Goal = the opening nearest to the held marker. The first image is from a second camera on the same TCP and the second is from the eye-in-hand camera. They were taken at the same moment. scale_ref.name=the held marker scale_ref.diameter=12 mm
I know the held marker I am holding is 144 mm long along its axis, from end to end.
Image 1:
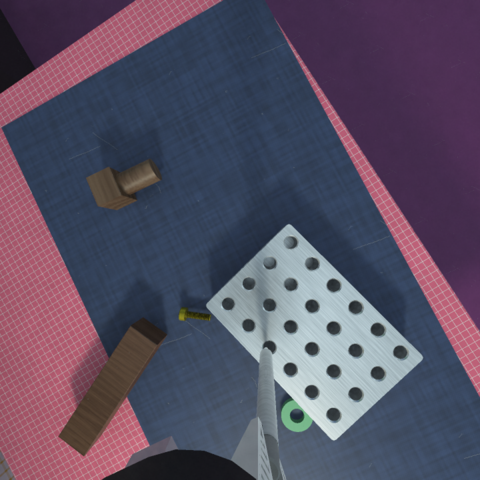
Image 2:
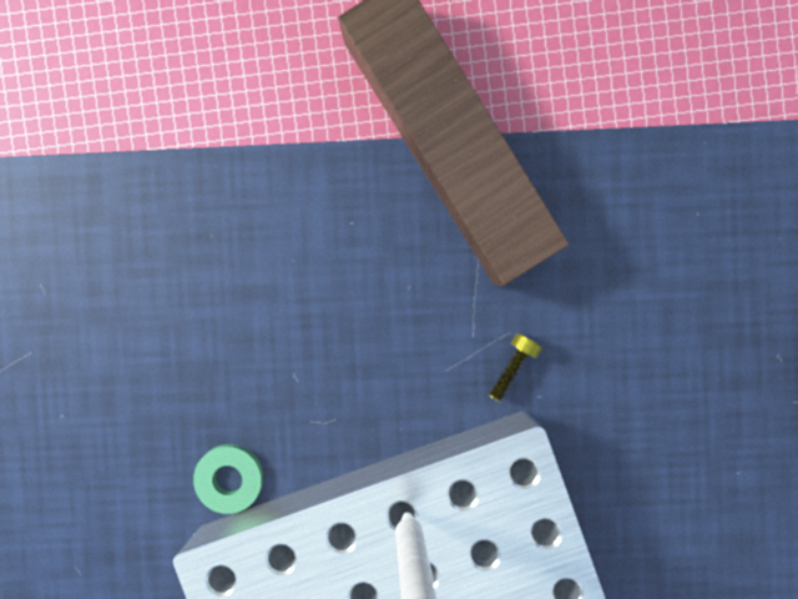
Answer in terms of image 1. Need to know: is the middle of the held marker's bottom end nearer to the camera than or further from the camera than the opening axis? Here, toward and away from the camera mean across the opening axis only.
nearer
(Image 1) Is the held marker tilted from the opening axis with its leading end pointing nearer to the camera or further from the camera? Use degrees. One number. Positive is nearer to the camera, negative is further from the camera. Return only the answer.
-3.4
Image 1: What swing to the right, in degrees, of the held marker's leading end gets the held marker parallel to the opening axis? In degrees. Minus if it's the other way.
-0.8
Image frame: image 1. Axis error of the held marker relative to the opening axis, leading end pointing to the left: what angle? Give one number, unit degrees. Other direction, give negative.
-0.8
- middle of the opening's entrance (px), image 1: (269, 347)
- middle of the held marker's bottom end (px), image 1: (265, 347)
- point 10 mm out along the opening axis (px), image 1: (269, 352)
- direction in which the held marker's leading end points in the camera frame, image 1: [0.09, 0.08, 0.99]
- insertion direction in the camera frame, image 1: [0.07, 0.02, 1.00]
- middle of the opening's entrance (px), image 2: (401, 516)
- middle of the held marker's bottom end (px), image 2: (406, 511)
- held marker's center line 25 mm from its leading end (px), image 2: (410, 537)
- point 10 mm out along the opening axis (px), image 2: (401, 526)
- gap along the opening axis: 1.3 mm
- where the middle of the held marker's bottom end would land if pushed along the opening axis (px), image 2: (406, 510)
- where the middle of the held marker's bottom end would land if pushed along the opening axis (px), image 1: (265, 346)
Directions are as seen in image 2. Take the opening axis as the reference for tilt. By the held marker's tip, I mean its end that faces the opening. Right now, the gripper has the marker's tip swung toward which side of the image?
Left
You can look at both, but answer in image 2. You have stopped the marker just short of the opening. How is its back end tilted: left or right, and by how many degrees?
Right, 3.5°
